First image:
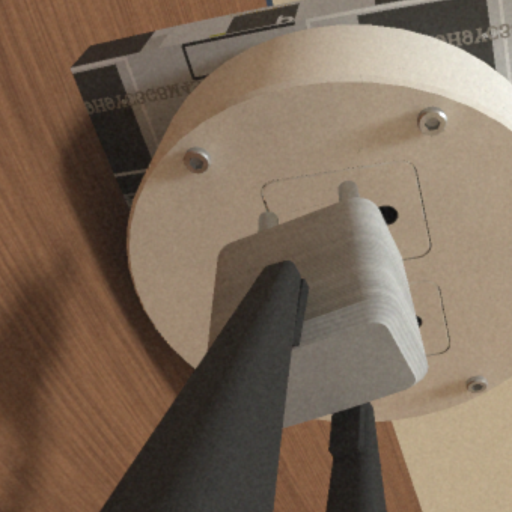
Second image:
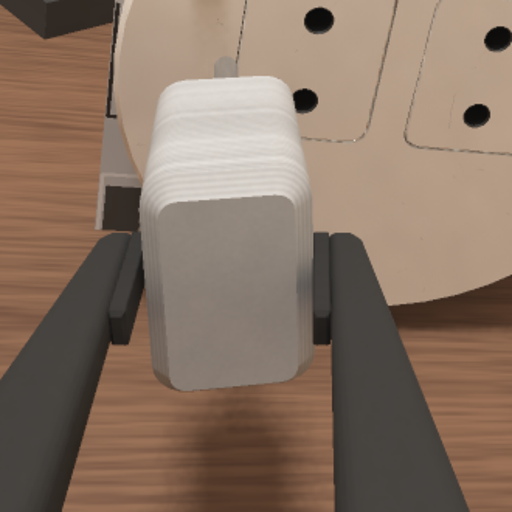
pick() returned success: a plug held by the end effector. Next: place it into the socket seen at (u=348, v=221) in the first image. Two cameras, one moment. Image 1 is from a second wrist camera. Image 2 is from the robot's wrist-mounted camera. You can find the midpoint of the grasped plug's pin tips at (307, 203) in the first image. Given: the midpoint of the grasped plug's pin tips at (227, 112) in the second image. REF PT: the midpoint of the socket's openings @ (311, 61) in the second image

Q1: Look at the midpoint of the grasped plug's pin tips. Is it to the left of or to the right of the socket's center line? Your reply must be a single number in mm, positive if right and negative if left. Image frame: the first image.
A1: -9.7
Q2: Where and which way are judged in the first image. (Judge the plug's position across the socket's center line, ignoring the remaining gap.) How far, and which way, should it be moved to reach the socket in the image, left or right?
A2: 9.7 mm right
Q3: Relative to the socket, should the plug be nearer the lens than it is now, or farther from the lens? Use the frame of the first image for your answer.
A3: Farther
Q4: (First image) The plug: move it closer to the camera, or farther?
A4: Farther
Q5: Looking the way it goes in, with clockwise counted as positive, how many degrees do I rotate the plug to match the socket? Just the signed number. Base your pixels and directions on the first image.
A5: +9.7
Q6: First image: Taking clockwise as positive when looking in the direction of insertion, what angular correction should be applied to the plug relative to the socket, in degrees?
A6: 9.7°
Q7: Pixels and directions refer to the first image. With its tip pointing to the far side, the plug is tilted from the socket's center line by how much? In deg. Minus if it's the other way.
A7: +3.4
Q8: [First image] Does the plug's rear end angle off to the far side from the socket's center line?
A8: no
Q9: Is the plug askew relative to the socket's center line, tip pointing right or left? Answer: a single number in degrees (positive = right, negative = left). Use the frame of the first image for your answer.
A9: -6.0
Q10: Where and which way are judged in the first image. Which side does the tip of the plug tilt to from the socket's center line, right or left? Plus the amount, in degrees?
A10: left, 6.0 degrees
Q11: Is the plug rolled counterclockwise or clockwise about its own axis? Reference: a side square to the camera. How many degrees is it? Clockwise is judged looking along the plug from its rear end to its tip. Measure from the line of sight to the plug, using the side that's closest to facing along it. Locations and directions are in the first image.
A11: counterclockwise, 21.3 degrees
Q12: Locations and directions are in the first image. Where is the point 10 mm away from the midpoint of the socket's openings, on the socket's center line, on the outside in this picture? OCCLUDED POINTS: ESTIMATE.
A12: (346, 247)
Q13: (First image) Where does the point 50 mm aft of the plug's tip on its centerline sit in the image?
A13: (318, 372)
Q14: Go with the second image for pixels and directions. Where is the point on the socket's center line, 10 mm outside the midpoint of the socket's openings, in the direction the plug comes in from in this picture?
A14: (316, 87)
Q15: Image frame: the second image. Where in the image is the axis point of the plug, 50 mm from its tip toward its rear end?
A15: (230, 285)
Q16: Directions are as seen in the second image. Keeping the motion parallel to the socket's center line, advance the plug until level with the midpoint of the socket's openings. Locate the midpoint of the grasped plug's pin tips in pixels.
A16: (226, 75)
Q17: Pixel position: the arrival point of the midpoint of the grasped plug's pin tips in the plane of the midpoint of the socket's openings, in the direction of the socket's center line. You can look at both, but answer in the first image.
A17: (312, 168)
